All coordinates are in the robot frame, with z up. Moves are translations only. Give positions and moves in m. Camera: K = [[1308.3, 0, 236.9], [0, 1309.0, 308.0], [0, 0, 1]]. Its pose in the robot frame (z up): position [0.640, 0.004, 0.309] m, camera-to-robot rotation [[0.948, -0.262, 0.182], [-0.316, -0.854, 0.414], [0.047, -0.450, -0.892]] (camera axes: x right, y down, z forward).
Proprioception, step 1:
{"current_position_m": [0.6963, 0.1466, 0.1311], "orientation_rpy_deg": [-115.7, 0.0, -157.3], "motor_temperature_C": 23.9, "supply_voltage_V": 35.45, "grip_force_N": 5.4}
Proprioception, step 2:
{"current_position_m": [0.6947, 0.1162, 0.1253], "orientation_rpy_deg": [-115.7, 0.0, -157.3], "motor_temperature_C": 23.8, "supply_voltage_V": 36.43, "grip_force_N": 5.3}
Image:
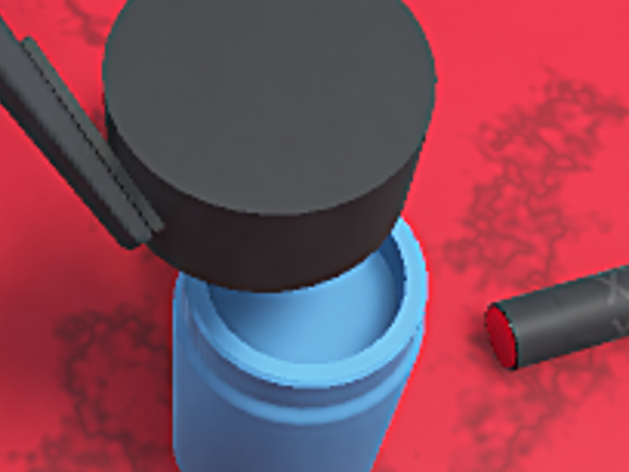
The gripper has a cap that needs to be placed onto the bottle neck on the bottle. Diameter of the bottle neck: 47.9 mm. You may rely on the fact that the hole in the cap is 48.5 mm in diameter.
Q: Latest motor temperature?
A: 23.8 C

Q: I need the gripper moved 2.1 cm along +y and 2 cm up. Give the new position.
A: [0.6947, 0.1372, 0.1453]

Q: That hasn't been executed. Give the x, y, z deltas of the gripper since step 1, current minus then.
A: [-0.0016, -0.0304, -0.0058]

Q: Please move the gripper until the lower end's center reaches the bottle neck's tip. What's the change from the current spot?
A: [0.0083, -0.0093, -0.0301]
